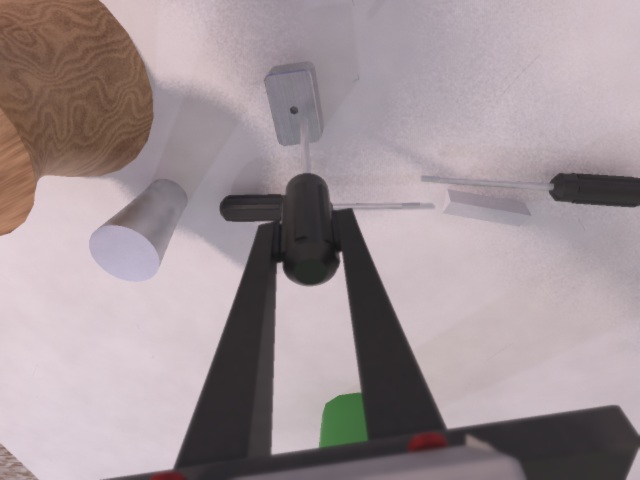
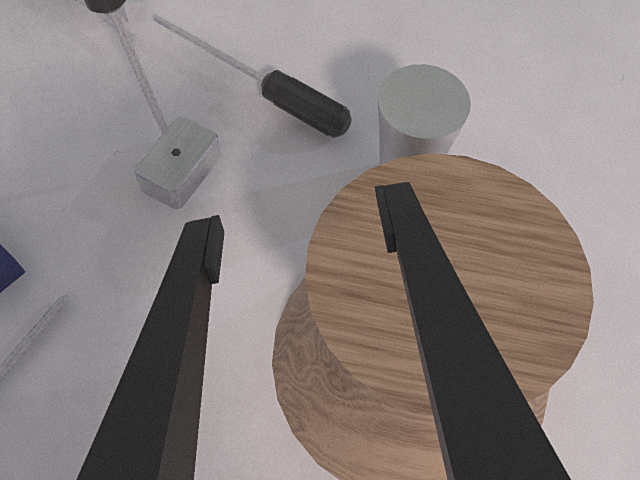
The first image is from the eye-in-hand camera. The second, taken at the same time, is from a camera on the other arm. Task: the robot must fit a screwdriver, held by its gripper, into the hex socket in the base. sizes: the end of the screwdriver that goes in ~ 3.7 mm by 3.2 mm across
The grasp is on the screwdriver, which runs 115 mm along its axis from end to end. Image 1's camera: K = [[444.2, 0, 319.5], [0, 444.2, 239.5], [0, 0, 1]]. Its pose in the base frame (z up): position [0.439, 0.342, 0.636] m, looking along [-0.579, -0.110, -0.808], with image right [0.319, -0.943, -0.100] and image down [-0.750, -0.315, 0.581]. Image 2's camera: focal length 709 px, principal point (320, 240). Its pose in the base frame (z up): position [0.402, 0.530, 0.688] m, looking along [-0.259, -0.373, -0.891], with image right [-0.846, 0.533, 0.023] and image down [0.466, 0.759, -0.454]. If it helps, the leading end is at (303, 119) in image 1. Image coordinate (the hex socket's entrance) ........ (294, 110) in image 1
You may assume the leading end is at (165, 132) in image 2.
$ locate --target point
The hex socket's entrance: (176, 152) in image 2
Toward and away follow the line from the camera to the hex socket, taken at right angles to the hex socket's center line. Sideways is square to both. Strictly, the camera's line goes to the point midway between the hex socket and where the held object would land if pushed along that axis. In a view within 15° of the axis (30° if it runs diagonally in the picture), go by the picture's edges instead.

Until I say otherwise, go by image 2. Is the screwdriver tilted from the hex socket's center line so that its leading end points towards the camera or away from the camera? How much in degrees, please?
6° towards

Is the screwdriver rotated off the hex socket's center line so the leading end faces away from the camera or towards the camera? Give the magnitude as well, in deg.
6° towards

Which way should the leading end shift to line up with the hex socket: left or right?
right

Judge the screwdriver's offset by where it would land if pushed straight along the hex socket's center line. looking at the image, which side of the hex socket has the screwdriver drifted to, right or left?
left

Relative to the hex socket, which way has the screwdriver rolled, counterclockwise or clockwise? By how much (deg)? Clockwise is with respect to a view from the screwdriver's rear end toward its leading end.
Hard to tell from this view: probably between 5° clockwise and 25° counterclockwise. I'd look again from closer, or from another side.

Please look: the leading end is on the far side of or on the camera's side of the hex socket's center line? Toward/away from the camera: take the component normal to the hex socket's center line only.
far side

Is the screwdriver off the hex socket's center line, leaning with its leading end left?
no

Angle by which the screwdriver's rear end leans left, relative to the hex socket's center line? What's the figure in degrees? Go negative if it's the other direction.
5
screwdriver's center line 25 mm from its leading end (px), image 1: (304, 140)
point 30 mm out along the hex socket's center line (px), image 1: (283, 134)
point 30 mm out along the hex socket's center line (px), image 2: (164, 110)
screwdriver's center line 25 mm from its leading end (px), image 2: (147, 92)
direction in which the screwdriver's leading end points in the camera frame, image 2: [0.10, 0.52, 0.85]
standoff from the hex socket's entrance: 8 mm
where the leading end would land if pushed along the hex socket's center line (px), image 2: (168, 143)
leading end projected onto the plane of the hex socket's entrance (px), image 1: (306, 113)
